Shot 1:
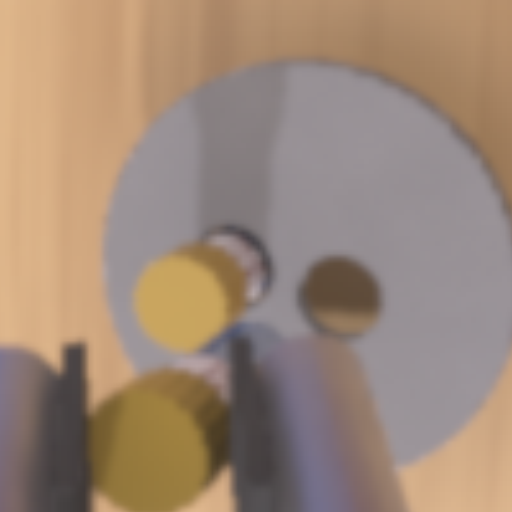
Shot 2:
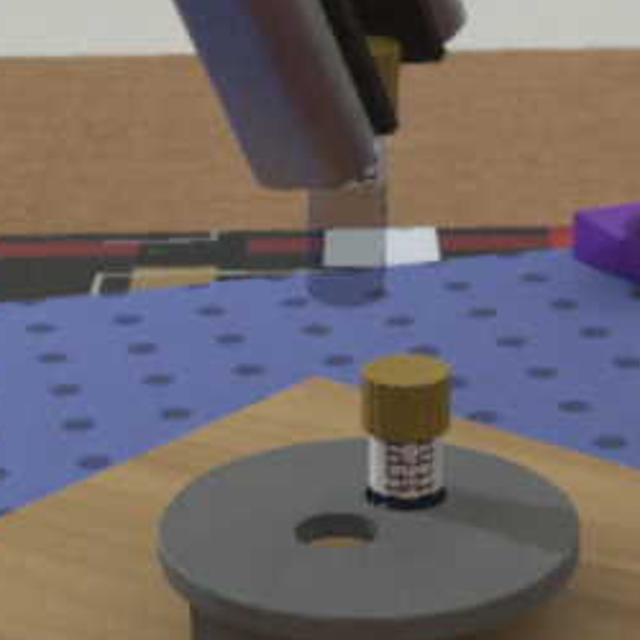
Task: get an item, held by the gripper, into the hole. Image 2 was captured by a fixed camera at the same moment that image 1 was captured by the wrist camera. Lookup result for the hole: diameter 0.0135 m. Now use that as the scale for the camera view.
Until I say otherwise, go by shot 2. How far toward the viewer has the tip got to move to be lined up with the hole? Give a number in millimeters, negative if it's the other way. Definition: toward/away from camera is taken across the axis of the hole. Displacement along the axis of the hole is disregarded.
-1
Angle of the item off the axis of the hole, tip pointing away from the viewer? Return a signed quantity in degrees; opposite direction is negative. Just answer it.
3
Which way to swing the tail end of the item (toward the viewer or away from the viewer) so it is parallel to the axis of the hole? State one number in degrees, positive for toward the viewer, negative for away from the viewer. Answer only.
-3
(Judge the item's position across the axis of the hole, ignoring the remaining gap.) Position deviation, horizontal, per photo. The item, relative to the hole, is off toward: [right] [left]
Right
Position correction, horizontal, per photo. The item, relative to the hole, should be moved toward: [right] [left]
Left
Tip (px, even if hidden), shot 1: [253, 363]
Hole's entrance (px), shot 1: [339, 299]
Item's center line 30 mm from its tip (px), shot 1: [171, 431]
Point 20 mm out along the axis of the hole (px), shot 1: [300, 336]
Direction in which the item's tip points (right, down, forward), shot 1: [0.30, -0.04, 0.95]
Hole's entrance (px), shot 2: [336, 530]
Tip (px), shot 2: [345, 295]
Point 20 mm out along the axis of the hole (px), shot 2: [334, 413]
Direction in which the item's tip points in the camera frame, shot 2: [-0.02, 0.91, 0.41]
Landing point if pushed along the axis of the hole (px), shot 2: [349, 533]
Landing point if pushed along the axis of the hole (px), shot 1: [338, 285]
